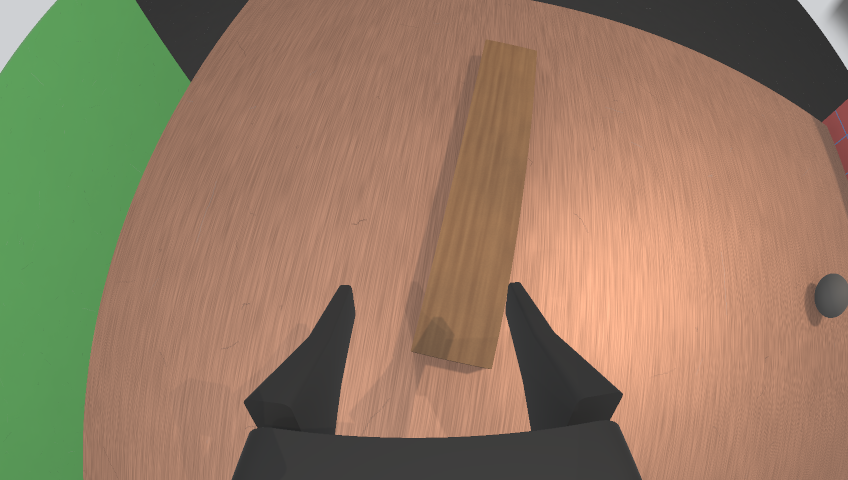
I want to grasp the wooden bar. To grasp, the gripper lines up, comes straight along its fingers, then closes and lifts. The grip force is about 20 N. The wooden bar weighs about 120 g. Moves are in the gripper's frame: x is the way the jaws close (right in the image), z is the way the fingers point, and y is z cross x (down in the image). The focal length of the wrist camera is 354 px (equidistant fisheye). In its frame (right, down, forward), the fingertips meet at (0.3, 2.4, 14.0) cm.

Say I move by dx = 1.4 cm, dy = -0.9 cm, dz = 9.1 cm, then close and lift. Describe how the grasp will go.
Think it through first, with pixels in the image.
Open fingertips: (400, 202) and (499, 201)
Their height above the table: 0.5 cm
Way in: a finger hits the wooden bar at (514, 229).
Answer: A finger hits the wooden bar on the way in.

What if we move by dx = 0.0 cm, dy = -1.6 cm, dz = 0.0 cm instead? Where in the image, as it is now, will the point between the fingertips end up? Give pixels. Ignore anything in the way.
(430, 265)

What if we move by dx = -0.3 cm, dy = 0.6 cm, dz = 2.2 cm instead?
(423, 283)

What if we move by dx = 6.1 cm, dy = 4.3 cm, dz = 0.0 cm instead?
(554, 365)

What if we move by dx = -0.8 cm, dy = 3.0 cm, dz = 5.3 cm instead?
(414, 288)

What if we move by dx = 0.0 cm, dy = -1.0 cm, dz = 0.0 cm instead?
(430, 277)

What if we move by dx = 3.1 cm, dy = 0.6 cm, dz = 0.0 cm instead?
(505, 309)

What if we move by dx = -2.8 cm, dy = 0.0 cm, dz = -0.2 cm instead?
(360, 302)
